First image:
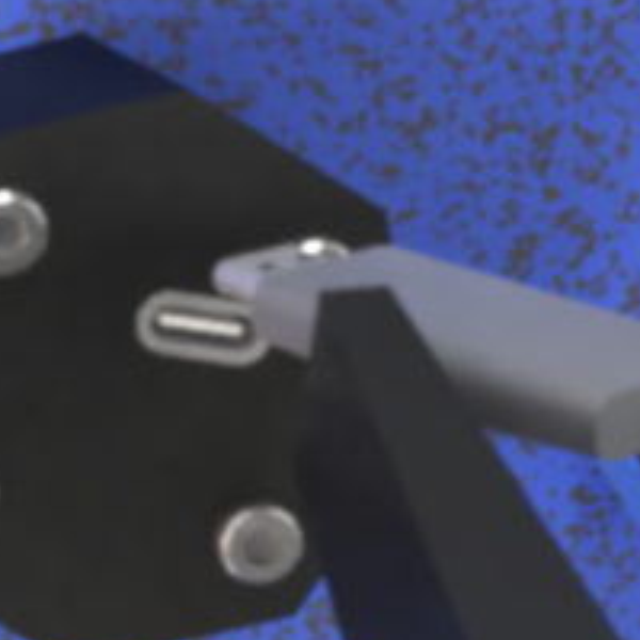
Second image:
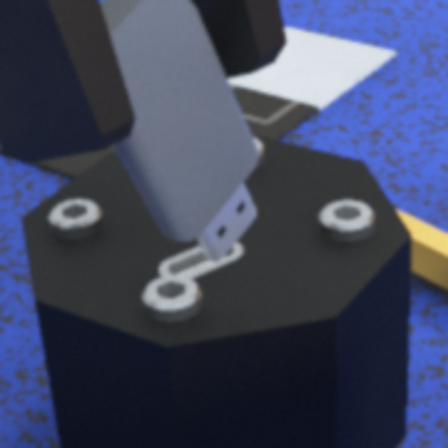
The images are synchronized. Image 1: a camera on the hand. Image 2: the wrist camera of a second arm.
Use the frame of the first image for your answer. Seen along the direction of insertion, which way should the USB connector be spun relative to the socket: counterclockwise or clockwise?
It should be spun clockwise.
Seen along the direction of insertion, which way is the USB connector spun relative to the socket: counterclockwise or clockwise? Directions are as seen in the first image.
It's spun counterclockwise.
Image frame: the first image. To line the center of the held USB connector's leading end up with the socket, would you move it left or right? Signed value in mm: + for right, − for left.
-1.2
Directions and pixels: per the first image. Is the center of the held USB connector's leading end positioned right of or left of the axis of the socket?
Right
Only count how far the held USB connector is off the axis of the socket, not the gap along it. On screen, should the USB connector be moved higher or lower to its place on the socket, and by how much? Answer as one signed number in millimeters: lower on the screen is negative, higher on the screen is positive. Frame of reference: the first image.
-7.0 mm
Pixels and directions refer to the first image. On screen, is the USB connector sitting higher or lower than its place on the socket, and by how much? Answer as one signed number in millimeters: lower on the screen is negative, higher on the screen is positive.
+7.0 mm
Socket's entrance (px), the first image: (204, 328)
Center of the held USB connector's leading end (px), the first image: (255, 267)
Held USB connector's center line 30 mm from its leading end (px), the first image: (607, 389)
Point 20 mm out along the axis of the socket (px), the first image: (301, 417)
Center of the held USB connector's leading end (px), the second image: (232, 235)
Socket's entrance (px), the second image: (201, 259)
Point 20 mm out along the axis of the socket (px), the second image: (188, 108)
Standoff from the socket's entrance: 7.0 mm
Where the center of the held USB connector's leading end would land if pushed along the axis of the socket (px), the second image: (235, 286)
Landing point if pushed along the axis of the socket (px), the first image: (223, 243)
